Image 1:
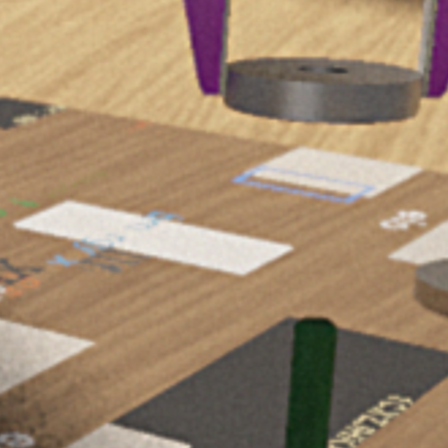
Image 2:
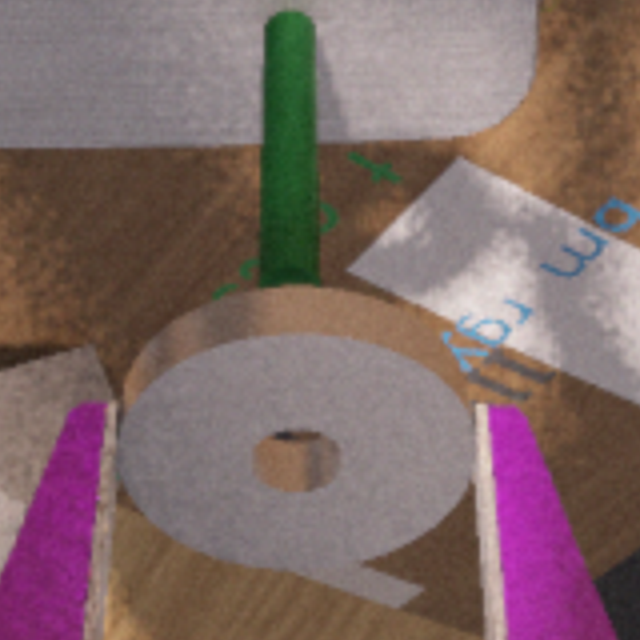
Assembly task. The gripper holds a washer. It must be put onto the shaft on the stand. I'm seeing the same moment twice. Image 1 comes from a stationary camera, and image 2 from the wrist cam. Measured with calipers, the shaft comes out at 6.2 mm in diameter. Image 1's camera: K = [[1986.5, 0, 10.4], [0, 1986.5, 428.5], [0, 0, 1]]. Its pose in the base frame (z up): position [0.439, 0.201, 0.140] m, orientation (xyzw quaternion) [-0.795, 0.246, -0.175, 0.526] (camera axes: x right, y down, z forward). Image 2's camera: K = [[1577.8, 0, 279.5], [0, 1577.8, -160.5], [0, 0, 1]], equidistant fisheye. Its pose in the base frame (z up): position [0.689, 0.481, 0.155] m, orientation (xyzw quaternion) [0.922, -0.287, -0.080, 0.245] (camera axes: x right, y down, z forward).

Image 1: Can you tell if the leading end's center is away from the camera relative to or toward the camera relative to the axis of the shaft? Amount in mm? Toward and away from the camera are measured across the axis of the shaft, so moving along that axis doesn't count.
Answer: Away, 14.2 mm

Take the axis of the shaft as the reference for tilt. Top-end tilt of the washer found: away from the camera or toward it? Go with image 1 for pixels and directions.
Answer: The top end is tilted 5° away from the camera.

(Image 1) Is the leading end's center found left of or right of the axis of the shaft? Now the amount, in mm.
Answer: Left, 1.9 mm

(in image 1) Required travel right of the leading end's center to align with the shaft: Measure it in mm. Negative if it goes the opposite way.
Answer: 1.9

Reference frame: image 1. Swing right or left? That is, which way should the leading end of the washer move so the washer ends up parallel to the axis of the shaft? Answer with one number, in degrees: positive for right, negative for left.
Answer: 0
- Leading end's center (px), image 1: (320, 108)
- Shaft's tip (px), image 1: (316, 321)
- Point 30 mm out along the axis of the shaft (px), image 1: (334, 109)
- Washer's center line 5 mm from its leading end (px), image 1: (323, 72)
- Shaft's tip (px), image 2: (289, 294)
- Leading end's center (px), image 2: (296, 411)
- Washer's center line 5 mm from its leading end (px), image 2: (297, 457)
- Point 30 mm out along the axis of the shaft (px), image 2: (288, 546)
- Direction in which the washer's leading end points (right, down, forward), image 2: [0.00, -0.43, 0.90]
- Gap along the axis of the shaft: 26.7 mm
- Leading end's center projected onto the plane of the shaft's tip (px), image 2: (296, 187)
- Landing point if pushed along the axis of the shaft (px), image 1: (305, 288)

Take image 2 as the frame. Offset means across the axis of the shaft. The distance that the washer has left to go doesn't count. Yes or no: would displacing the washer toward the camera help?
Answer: No

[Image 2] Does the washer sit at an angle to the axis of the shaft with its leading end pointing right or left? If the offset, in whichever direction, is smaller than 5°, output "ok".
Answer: ok
